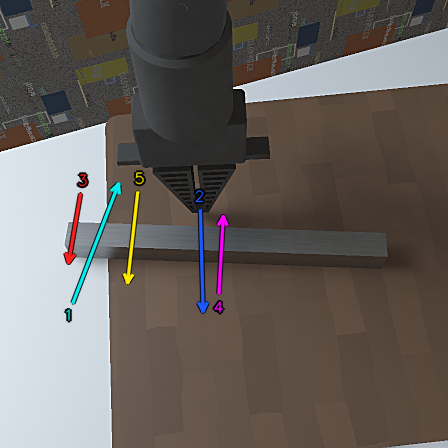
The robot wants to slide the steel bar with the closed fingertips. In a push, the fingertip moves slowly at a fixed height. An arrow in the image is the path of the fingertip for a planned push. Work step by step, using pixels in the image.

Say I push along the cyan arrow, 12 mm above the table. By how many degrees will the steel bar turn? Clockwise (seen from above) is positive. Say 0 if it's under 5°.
Center of mass: (225, 245)
Path: (73, 302) to (118, 184)
Looking along the push, its line passes 102 mm left of the center of mass.
Pushing on the left turns it clockwise.
Answer: 25
